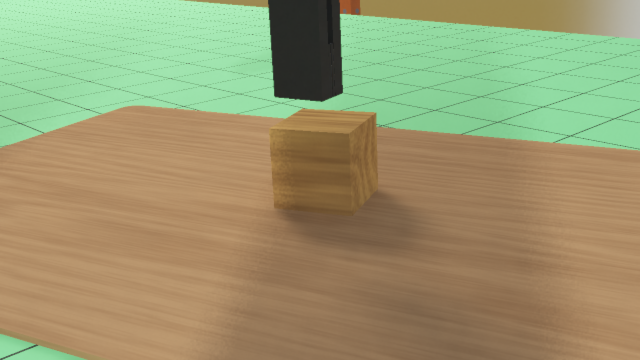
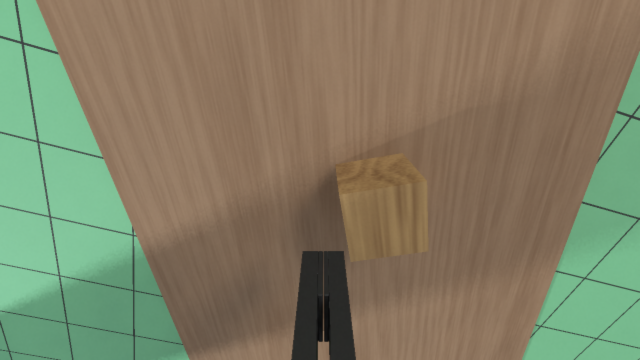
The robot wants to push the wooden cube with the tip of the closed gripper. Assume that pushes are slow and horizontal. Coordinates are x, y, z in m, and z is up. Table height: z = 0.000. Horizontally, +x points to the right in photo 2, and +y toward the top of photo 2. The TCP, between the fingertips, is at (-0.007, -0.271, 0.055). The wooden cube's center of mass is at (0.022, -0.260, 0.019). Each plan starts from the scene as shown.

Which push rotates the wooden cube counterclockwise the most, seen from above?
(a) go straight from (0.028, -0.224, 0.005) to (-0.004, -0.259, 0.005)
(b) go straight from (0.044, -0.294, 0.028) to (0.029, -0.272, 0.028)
(a)
